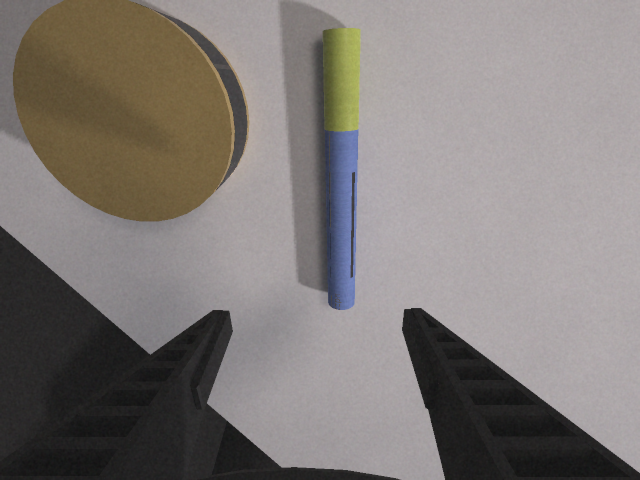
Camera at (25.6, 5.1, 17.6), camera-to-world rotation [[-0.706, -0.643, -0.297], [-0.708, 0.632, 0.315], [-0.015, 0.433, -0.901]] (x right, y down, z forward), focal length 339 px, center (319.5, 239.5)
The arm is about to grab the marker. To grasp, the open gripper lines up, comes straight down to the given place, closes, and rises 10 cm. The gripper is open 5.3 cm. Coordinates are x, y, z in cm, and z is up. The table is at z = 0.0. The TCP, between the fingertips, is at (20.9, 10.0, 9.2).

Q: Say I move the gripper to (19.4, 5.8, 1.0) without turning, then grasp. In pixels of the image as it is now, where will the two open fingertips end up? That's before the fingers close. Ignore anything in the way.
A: (348, 186) and (453, 185)

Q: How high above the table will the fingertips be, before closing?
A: 1.0 cm

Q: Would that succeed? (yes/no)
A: no

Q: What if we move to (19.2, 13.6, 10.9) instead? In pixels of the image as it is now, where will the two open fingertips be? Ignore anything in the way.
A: (190, 451) and (358, 451)

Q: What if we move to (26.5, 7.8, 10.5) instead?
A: (73, 145) and (327, 140)

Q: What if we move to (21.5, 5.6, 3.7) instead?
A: (321, 166) and (451, 163)

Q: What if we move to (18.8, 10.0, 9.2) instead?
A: (282, 357) and (444, 356)

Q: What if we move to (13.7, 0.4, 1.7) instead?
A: (511, 195) and (622, 193)

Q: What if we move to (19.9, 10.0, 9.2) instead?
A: (257, 339) and (424, 338)

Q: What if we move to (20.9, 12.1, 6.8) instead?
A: (213, 310) and (347, 309)
